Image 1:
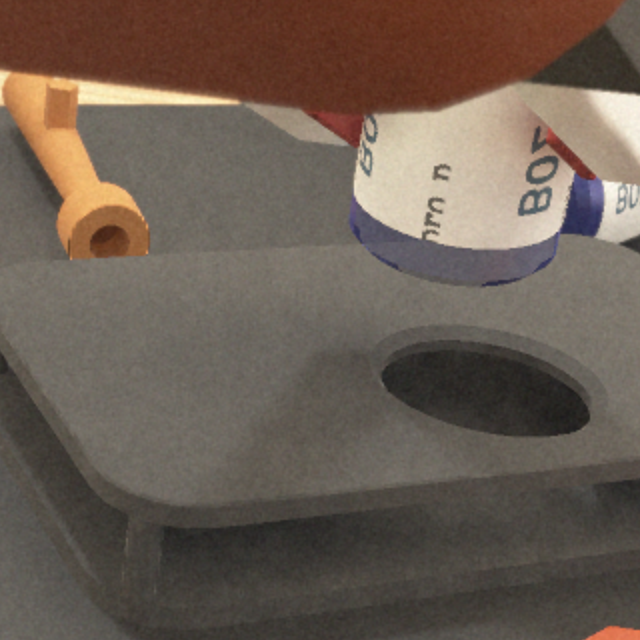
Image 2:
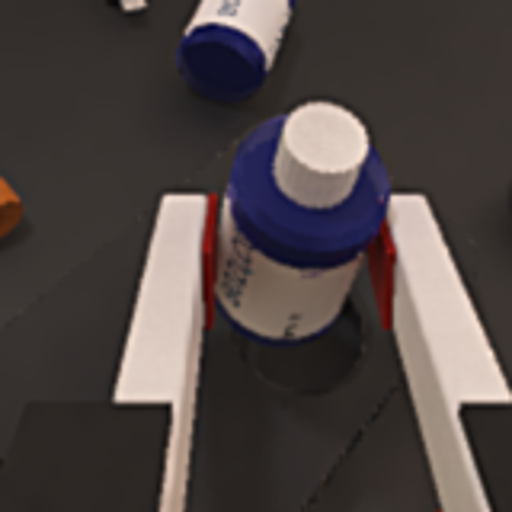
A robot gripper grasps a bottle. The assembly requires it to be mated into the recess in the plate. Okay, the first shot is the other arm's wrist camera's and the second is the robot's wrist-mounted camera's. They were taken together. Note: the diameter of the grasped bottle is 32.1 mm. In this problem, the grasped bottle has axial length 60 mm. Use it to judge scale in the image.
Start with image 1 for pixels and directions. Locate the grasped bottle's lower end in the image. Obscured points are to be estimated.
x=450, y=243

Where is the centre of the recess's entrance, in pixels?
x=488, y=377

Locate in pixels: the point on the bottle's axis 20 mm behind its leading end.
x=473, y=122

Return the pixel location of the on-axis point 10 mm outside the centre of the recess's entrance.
x=501, y=321

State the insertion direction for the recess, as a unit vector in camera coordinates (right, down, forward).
[-0.12, 0.85, 0.52]

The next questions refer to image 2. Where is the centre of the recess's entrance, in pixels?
x=301, y=321

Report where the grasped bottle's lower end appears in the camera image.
x=275, y=285

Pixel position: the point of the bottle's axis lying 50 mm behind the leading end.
x=315, y=167

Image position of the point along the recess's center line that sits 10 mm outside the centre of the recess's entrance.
x=308, y=302

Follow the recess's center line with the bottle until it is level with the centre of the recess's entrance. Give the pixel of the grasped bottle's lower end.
x=262, y=326

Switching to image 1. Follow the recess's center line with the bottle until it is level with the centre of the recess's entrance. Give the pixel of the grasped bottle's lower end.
x=425, y=363

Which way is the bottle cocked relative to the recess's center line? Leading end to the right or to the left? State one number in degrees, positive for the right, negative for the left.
0.8

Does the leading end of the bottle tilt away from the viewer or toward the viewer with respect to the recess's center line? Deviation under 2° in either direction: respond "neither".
away

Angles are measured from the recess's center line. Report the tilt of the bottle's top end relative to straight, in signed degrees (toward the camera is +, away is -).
+3.6°

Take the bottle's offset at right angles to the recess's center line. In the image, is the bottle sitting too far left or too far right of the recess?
Left

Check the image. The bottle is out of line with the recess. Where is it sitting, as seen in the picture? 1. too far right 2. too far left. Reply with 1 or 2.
2

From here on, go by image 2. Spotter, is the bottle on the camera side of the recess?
Yes
